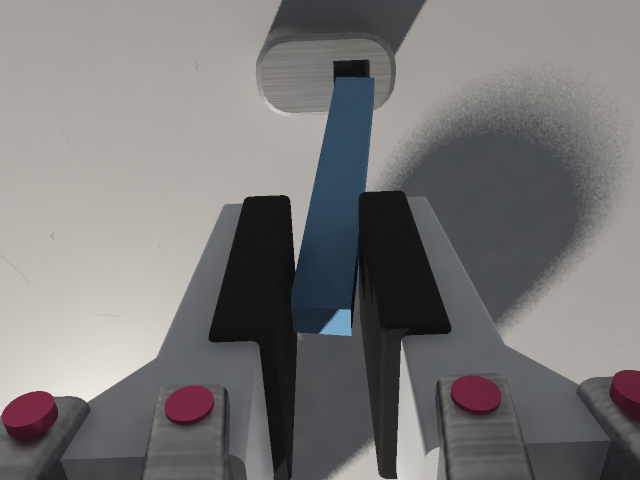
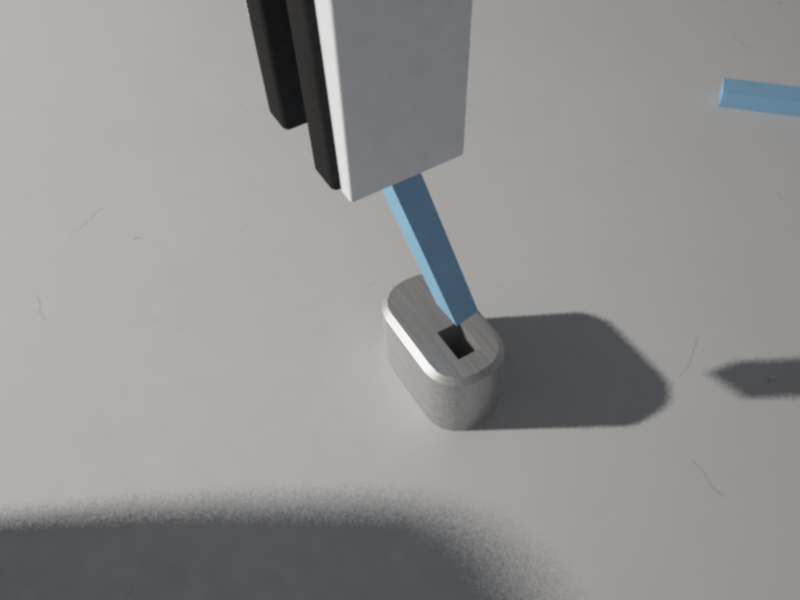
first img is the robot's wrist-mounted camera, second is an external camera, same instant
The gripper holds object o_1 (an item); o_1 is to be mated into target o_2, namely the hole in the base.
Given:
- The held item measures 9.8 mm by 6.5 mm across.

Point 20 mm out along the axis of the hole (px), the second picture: (460, 292)
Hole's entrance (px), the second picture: (458, 340)
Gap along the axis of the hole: 14.8 mm
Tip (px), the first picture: (355, 88)
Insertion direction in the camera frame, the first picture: [-0.01, -0.48, 0.88]
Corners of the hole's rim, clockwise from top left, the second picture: (437, 332), (459, 321), (480, 347), (458, 359)
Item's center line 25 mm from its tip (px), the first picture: (347, 141)
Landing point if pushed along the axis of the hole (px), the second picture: (456, 341)
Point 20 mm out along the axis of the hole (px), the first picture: (356, 90)
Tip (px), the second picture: (456, 307)

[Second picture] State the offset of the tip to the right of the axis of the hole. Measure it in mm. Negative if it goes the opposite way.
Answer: -0.7

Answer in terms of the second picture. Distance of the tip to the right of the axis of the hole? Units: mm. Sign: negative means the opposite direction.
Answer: -0.7
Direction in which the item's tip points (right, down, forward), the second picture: [0.32, 0.59, 0.74]
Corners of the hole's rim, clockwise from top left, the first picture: (333, 61), (370, 59), (370, 84), (333, 86)
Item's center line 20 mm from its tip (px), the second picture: (434, 256)
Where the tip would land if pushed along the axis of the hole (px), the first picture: (352, 76)
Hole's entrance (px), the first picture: (351, 73)

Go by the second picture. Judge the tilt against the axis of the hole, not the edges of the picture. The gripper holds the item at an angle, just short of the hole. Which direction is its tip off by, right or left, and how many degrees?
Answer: Right, 15.9 degrees

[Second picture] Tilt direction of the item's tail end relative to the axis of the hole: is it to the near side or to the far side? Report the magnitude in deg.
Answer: 1.3° to the near side
